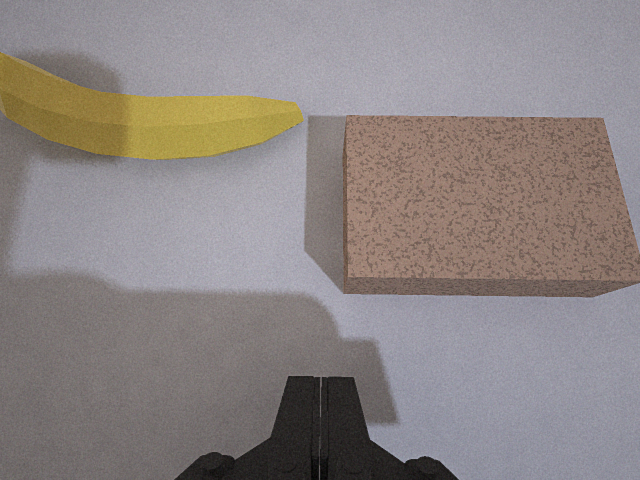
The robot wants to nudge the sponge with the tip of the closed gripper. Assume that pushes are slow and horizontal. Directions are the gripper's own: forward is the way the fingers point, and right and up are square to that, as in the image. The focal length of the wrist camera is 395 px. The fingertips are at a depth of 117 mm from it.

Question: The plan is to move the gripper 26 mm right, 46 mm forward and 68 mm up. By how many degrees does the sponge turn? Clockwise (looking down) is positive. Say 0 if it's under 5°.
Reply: 42
